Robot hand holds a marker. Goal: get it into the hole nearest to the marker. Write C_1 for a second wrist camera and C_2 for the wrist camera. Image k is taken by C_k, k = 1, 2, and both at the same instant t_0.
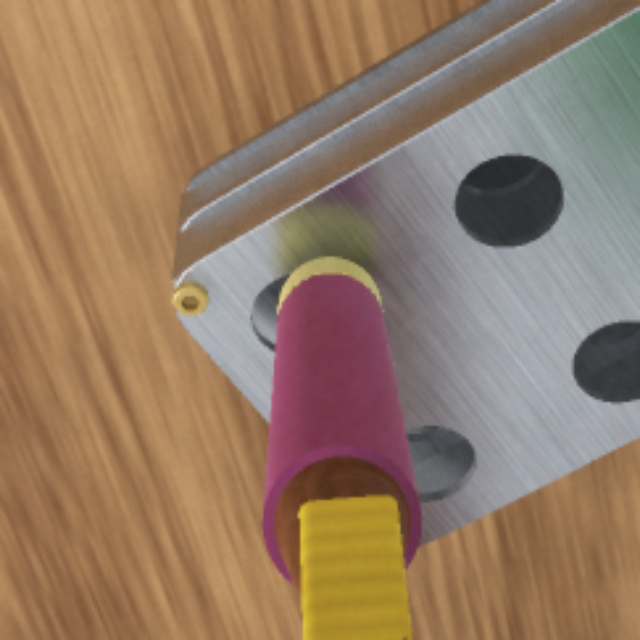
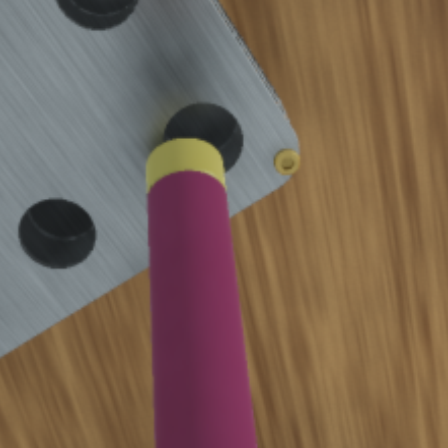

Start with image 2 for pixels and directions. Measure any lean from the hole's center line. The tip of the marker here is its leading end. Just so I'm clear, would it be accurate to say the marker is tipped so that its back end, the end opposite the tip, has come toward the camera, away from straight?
No
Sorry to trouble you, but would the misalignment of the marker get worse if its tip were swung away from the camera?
No
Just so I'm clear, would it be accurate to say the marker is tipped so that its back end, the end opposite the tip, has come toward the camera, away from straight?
No
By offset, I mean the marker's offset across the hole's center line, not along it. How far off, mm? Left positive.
5.2 mm
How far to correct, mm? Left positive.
-5.2 mm
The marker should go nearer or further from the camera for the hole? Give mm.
Nearer, 4.2 mm.
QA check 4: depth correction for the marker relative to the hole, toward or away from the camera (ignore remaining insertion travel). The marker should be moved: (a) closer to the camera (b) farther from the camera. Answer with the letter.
a
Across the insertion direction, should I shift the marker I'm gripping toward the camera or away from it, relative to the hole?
I should shift it toward the camera.
